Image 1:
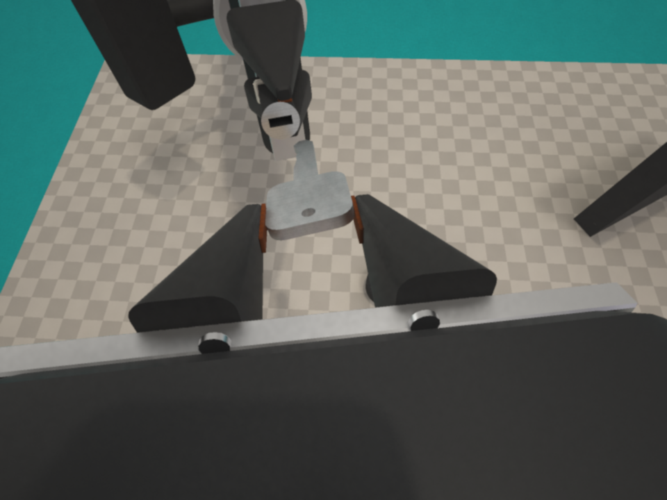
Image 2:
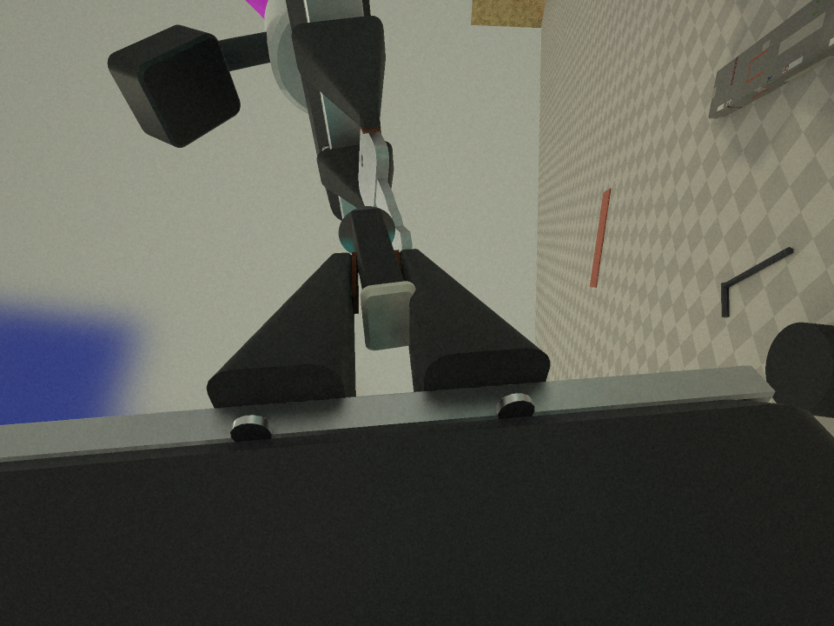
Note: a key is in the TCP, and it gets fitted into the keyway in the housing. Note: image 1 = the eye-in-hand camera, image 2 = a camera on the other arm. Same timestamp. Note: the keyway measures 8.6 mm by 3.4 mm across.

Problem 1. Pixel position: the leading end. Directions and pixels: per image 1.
[302, 143]
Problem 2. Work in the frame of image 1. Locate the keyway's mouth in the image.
[280, 121]
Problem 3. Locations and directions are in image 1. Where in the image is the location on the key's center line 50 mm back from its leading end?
[310, 217]
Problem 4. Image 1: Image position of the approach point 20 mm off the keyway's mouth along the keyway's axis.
[287, 146]
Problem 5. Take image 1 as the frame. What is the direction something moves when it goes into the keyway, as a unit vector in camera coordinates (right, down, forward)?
[-0.21, -0.67, 0.71]
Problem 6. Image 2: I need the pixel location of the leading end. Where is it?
[406, 250]
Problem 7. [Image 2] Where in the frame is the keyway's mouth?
[367, 232]
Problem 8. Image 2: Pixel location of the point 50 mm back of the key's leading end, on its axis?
[367, 160]
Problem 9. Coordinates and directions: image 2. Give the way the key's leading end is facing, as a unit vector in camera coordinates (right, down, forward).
[0.27, 0.69, -0.67]
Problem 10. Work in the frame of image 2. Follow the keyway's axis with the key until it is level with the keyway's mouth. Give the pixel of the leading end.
[407, 251]
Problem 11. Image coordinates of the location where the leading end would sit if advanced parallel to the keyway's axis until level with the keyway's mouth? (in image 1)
[302, 143]
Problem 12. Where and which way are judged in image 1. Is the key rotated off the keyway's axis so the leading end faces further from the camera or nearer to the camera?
Further
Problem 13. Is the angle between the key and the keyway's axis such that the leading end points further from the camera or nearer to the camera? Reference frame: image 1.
Further
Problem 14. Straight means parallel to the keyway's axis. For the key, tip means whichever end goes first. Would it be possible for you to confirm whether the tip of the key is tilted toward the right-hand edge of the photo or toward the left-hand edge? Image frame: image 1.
It is tilted toward the right-hand edge.
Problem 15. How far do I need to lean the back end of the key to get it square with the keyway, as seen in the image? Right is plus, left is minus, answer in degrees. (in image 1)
5°
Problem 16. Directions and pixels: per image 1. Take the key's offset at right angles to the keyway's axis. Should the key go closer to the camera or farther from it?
Closer
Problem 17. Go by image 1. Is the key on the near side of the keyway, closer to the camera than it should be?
No
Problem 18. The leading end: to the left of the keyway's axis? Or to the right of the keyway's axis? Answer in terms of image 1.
Right
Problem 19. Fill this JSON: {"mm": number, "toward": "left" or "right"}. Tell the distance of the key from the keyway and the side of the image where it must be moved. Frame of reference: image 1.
{"mm": 6, "toward": "left"}
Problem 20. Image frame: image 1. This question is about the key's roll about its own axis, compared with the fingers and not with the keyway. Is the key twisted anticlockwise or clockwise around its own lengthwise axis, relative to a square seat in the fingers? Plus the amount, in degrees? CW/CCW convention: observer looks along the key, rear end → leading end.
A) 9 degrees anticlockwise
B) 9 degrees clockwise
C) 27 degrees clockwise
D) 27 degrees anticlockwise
A
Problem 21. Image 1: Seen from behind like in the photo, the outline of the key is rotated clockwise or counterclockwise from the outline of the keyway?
counterclockwise
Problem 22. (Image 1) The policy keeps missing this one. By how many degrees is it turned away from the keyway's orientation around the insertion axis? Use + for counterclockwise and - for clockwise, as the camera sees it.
6°
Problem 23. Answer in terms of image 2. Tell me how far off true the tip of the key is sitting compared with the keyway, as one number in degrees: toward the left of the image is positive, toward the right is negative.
-2°
